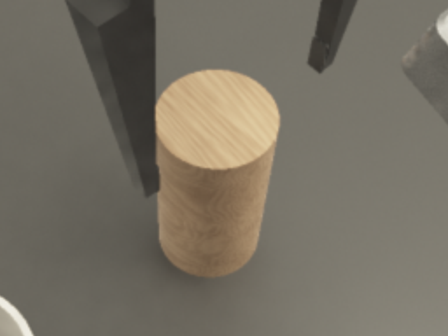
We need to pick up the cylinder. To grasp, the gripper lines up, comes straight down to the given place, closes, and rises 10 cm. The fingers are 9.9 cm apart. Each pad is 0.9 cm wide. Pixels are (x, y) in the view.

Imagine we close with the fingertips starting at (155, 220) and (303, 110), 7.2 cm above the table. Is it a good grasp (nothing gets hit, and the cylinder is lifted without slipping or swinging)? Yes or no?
Yes
